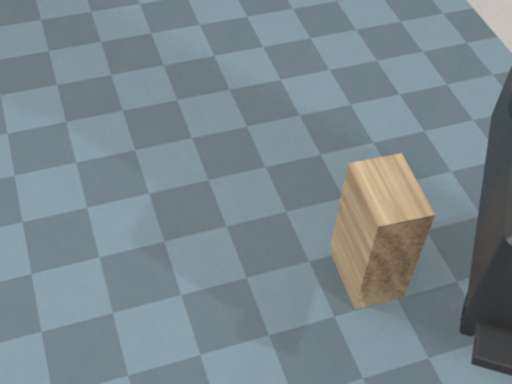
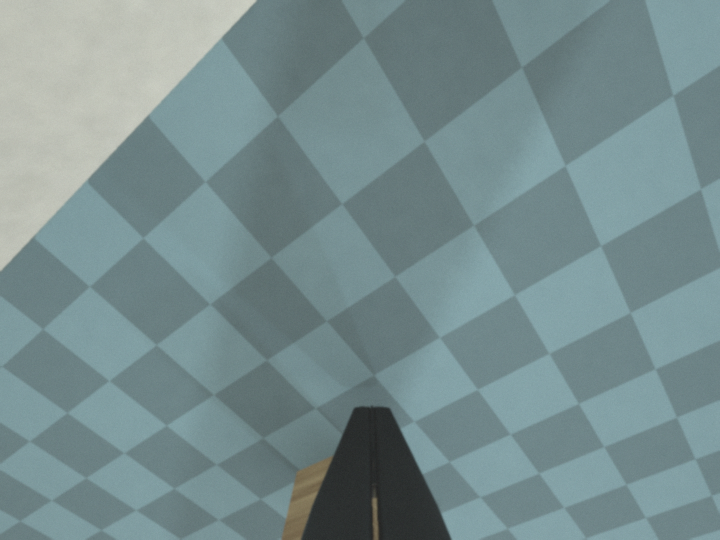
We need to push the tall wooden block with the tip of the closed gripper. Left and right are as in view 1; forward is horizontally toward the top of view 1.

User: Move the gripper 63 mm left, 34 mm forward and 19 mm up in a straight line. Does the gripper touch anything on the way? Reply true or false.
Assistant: true
